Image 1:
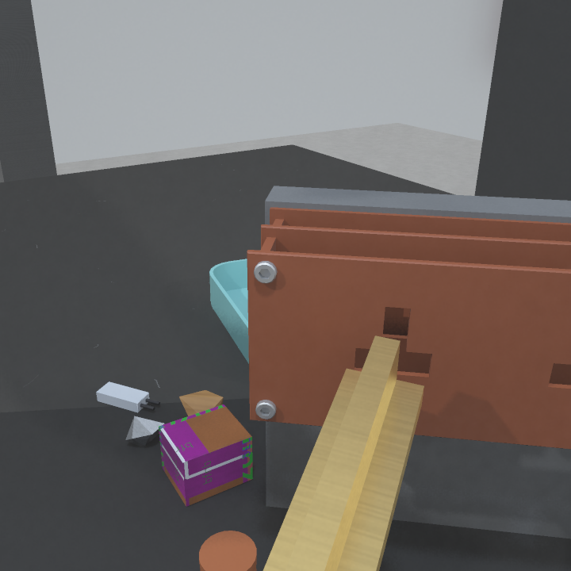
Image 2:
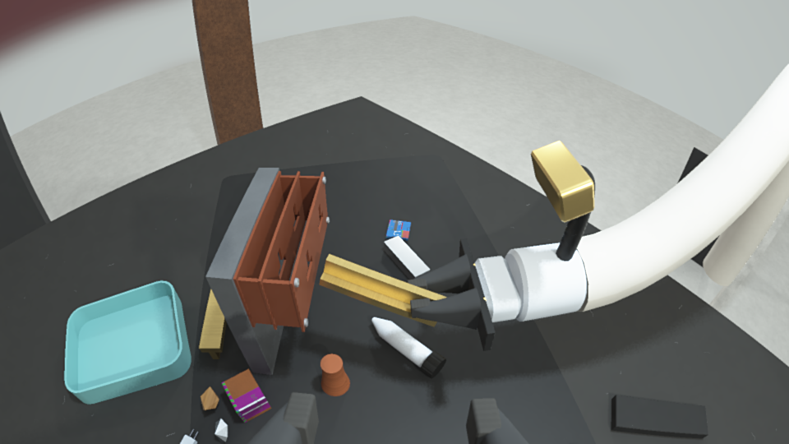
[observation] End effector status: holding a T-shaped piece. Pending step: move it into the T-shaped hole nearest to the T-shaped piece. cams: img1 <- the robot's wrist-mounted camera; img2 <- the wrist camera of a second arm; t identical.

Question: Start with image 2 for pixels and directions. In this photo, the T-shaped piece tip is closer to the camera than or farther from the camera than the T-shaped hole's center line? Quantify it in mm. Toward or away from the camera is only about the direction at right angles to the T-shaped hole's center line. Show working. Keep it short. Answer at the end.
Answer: Image 2: tip at (325, 266), T-shaped hole at (308, 262)
Image 1: tip at (385, 368), T-shaped hole at (394, 341)
Let g be the gap along the axis, d the offset away from image 2's camera, and s the offset downward in image 2
s ≈ 2.4 mm
In image 2 it looks 13.5 mm out along the axis: 0.98 g + 0.21 d = 13.5
In image 1 it looks 7.1 mm out along the axis: 0.49 g + 0.71 d + 0.5 s = 7.1
Solving: g = 14.1 mm, d = -1.4 mm
Answer: Closer, 1.4 mm
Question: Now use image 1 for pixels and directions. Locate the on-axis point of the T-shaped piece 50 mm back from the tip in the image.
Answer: (331, 526)
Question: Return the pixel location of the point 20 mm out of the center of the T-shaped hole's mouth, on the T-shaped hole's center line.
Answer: (396, 379)
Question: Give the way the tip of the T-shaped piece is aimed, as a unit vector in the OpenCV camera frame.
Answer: [0.34, -0.57, 0.75]
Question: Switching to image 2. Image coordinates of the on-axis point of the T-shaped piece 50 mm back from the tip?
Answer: (386, 289)
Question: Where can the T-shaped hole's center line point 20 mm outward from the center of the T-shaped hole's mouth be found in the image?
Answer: (333, 263)
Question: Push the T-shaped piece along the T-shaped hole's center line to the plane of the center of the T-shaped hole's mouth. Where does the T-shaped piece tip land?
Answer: (308, 265)
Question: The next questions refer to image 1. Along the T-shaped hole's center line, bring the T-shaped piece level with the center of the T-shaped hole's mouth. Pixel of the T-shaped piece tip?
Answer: (384, 342)
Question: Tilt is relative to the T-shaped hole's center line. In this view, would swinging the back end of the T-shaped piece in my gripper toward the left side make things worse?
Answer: Yes
